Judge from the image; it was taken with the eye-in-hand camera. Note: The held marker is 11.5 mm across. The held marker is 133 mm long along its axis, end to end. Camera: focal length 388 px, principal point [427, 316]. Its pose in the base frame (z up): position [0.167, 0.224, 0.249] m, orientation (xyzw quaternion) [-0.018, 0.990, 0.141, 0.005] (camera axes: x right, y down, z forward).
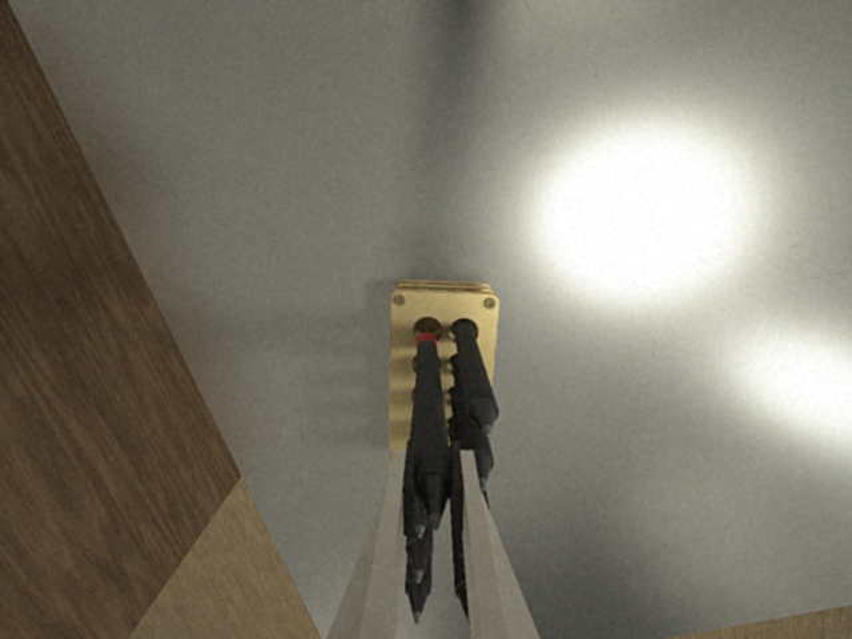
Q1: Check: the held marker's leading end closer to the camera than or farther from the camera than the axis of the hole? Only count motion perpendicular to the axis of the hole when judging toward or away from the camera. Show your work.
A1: Leading end at [426, 341], hole at [427, 330]
Gap along the axis ≈ 4.2 mm
Pushed straight in, it lands at [426, 338]
Its miss has a component of 7.8 px farther from the camera
Scale that way ≈ 1.61 px/mm
Offset = 7.8 / 1.61 = 4.8 mm
Answer: Farther
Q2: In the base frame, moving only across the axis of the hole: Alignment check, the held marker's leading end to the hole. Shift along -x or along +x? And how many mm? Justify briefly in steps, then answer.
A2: Move right ≈ 0.4 mm, along [-1.00, 0.01, 0.00]
Move farther from the camera ≈ -4.8 mm, along [0.01, 1.00, 0.00]
x: 0.4 × -1.0 + -4.8 × 0.01 = -0.4 mm
Answer: 0.4 mm -x
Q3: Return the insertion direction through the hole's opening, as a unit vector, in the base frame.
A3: [0.00, 0.00, -1.00]
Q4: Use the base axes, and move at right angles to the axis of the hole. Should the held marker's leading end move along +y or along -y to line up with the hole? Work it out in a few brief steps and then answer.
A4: Move right ≈ 0.4 mm, along [-1.00, 0.01, 0.00]
Move farther from the camera ≈ -4.8 mm, along [0.01, 1.00, 0.00]
y: 0.4 × 0.01 + -4.8 × 1.0 = -4.8 mm
Answer: -y
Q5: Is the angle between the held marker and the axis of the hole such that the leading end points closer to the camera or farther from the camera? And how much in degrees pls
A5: 1 deg closer
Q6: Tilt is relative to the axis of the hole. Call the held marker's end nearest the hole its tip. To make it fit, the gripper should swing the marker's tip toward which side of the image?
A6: Right
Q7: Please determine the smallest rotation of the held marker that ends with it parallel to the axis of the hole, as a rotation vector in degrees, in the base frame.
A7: [1, 2, 0]
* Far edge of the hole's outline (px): [427, 345]
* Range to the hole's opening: 22.8 cm
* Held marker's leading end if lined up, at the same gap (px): [427, 333]
